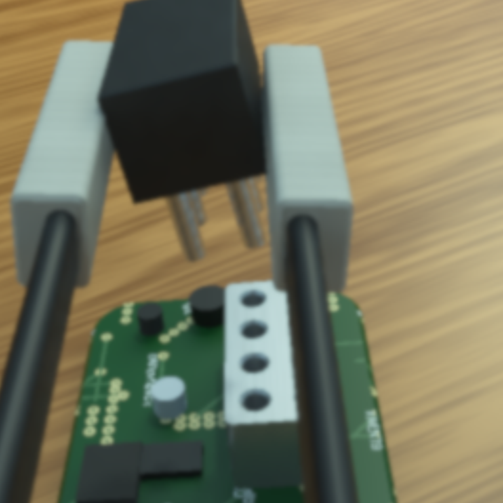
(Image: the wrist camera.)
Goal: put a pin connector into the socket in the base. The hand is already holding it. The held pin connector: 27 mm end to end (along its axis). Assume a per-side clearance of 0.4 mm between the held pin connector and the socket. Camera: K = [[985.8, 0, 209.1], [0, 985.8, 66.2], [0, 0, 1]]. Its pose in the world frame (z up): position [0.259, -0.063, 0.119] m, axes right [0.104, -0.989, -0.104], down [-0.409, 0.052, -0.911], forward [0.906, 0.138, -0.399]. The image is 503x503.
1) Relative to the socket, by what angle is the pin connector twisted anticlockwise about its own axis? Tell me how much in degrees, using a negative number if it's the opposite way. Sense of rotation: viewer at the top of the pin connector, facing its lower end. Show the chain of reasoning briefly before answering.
Across its lower end, its midline runs from (188, 208) to (262, 192)
Matched to the socket, that would run from (188, 208) to (262, 192)
So it's rolled about 0°
So: 0

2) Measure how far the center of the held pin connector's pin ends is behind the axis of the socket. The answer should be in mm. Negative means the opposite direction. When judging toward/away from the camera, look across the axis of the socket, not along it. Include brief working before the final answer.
Lower end at (225, 200), socket at (279, 343)
Gap along the axis ≈ 29.7 mm
Pushed straight in, it lands at (244, 366)
Its miss has a component of 18.9 px toward the viewer
Scale that way ≈ 4.32 px/mm
Offset = 18.9 / 4.32 = 4.4 mm
So: -4.4

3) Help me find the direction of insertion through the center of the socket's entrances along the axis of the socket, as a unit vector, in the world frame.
[0.00, 0.00, -1.00]

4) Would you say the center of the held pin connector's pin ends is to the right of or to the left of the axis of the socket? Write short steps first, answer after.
Lower end at (225, 200), socket at (279, 343)
Gap along the axis ≈ 29.7 mm
Pushed straight in, it lands at (244, 366)
Its miss has a component of 36.9 px to the left
Scale that way ≈ 6.43 px/mm
Offset = 36.9 / 6.43 = 5.7 mm
So: left

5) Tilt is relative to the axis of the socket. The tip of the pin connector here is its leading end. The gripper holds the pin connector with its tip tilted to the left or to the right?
The tip is tilted to the right.

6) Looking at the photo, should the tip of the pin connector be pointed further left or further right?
It should be pointed further left.

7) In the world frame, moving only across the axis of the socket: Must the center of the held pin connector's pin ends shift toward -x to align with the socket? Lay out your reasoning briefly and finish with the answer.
Move to the right ≈ 5.7 mm, along [0.13, -0.99, 0.00]
Move away from the viewer ≈ 4.4 mm, along [0.99, 0.13, 0.00]
x: 5.7 × 0.13 + 4.4 × 0.99 = 5.1 mm
So: no

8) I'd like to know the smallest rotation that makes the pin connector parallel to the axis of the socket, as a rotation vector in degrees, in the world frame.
[9, 0, 0]

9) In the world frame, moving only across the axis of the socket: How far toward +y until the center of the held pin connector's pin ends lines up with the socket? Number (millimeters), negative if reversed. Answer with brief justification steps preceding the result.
Move to the right ≈ 5.7 mm, along [0.13, -0.99, 0.00]
Move away from the viewer ≈ 4.4 mm, along [0.99, 0.13, 0.00]
y: 5.7 × -0.99 + 4.4 × 0.13 = -5.1 mm
So: -5.1
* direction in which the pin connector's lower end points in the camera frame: [0.26, 0.89, 0.38]
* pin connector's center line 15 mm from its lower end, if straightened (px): (214, 105)
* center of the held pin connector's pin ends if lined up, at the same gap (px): (263, 180)
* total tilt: 9 degrees
